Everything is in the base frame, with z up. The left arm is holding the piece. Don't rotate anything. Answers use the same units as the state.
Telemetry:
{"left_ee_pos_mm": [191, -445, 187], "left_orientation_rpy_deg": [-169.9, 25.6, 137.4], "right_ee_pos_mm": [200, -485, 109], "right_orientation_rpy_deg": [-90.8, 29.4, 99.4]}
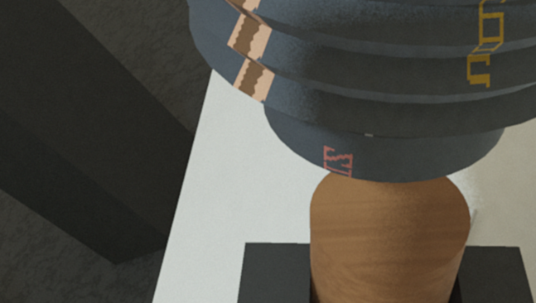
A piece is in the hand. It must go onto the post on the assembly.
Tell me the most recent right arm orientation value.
[-90.8, 29.4, 99.4]
